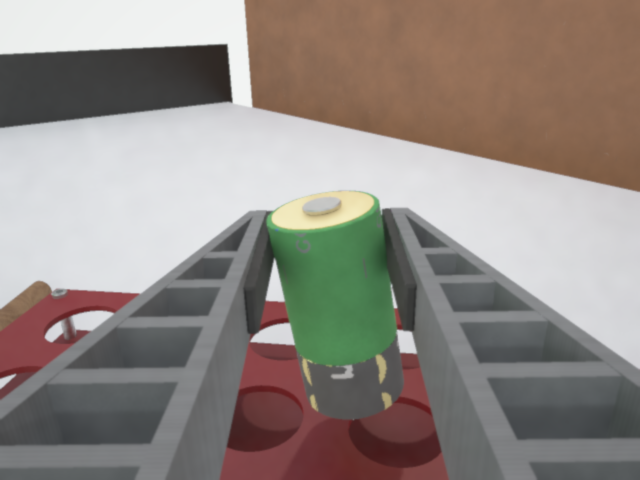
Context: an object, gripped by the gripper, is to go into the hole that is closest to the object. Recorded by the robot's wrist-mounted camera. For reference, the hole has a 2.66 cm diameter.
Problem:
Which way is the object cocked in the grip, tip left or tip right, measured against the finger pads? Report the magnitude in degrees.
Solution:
8.6° right

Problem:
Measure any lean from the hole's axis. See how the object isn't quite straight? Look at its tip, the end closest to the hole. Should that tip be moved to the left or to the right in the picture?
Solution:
Left

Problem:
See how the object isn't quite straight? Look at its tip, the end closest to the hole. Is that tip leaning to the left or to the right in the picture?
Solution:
Right

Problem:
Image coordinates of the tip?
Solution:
(354, 385)

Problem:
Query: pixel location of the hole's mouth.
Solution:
(397, 428)

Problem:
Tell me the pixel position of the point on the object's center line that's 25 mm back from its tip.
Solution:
(339, 303)

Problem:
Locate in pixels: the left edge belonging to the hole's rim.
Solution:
(348, 425)

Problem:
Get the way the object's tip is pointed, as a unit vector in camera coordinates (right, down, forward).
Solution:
[0.17, 0.91, 0.38]

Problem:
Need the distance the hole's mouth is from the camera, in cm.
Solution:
15.0 cm

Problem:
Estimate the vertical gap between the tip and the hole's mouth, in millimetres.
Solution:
14.1
